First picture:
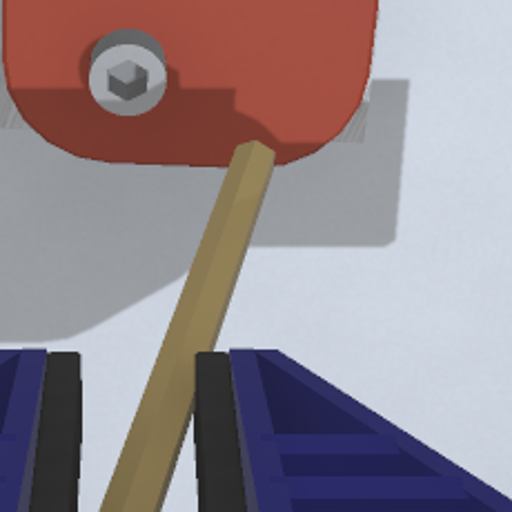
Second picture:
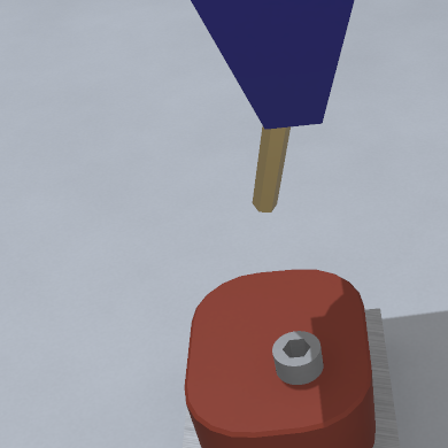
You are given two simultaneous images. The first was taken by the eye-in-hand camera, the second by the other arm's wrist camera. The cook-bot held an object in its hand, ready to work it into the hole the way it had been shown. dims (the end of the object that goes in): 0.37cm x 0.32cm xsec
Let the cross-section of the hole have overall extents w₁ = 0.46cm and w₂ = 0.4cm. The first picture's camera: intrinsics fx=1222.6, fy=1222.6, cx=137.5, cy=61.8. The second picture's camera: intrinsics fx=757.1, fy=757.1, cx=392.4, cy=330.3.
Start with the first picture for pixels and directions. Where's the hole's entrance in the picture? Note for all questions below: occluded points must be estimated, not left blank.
(127, 80)
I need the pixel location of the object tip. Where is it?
(256, 155)
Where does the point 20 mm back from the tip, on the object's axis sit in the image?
(195, 326)
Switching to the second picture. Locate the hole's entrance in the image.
(296, 348)
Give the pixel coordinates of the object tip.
(264, 204)
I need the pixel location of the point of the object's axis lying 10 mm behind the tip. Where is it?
(271, 160)
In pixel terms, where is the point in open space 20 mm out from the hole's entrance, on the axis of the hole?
(280, 252)
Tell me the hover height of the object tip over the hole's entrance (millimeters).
20.6 mm
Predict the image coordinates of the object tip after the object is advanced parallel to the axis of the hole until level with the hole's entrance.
(282, 303)
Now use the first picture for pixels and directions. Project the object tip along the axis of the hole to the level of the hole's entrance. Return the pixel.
(237, 64)
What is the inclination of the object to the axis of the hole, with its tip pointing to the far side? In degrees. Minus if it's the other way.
-12
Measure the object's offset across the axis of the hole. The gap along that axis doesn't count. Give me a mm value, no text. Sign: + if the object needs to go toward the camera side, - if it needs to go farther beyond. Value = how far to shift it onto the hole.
-0.7
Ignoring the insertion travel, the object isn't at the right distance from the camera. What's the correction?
Move it farther from the camera.
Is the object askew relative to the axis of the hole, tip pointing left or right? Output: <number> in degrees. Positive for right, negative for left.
18
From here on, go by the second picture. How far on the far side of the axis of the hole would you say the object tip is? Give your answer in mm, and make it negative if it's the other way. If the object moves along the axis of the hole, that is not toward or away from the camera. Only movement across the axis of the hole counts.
11.1
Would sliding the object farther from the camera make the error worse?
Yes
